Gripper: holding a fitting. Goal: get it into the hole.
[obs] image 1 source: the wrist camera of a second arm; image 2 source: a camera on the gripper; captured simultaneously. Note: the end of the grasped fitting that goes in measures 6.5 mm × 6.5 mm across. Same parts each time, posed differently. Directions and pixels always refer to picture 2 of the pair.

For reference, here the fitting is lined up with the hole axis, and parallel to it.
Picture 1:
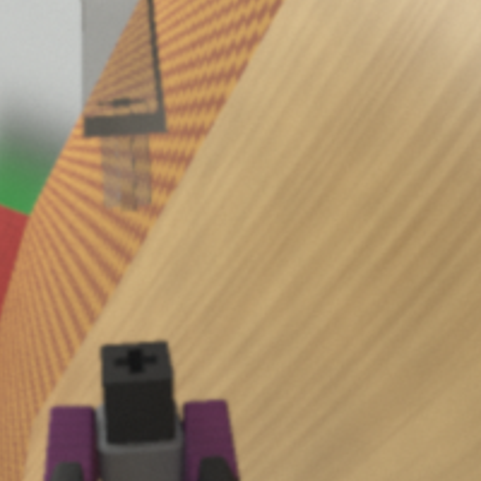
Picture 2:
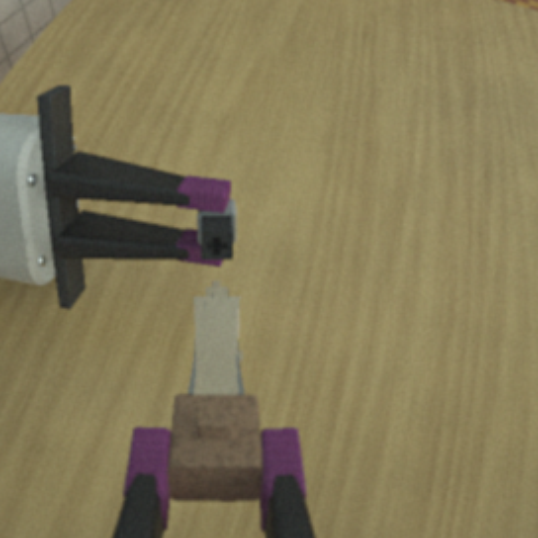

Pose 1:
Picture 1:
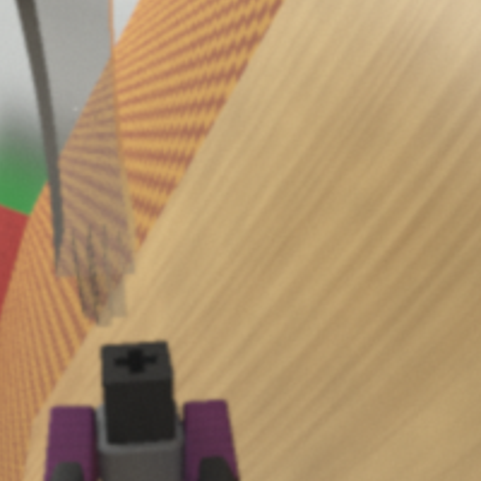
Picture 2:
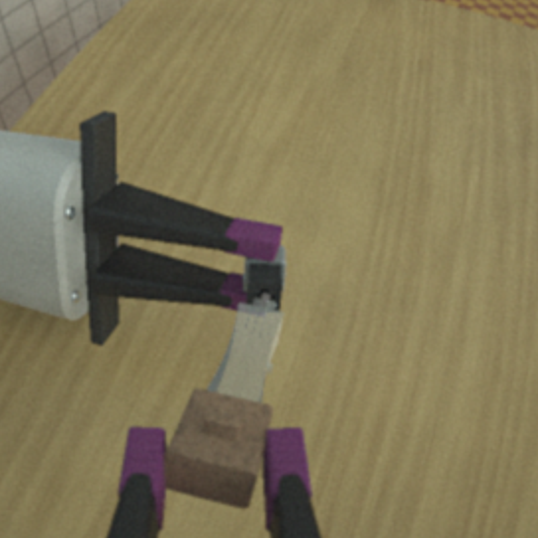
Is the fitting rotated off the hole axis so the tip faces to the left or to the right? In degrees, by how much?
8.3° right
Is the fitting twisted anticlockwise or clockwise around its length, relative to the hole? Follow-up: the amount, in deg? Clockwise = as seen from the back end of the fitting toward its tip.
4.3° clockwise
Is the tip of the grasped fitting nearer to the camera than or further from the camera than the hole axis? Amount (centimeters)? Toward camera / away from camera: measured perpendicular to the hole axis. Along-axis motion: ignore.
0.42 cm nearer
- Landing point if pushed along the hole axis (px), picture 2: (265, 286)
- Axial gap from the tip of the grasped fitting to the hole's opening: 0.89 cm

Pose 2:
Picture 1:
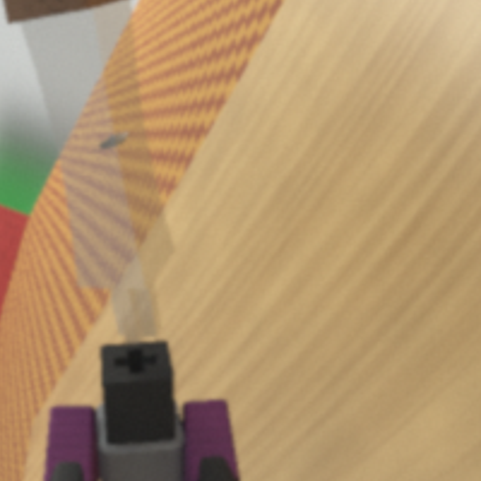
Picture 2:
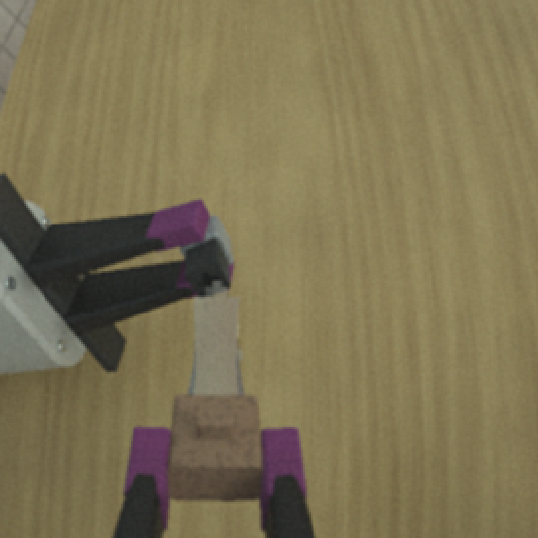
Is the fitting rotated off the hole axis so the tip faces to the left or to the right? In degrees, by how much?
2.3° right
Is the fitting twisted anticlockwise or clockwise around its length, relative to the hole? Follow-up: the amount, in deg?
25.4° clockwise
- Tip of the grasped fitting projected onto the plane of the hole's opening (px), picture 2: (216, 280)
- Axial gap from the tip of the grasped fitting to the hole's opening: 0.38 cm

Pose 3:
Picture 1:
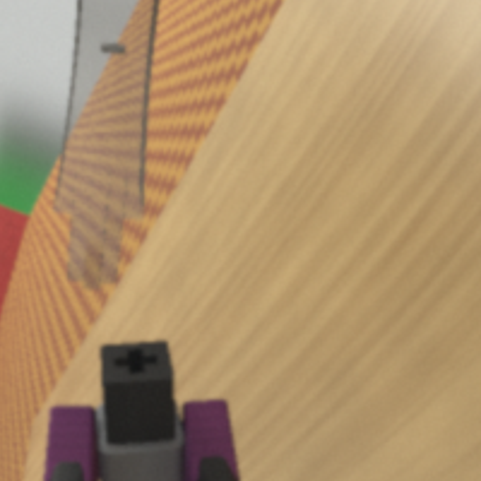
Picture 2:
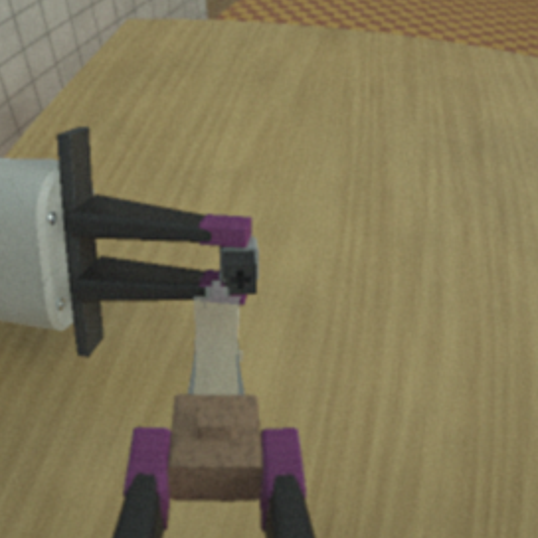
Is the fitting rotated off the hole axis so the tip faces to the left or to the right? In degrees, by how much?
0.3° right
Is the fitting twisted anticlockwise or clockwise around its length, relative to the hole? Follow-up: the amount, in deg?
2.0° clockwise
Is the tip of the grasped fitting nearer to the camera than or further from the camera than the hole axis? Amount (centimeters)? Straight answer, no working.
0.57 cm nearer
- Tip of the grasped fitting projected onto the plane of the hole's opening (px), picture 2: (216, 265)
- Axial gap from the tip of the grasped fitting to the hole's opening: 1.87 cm
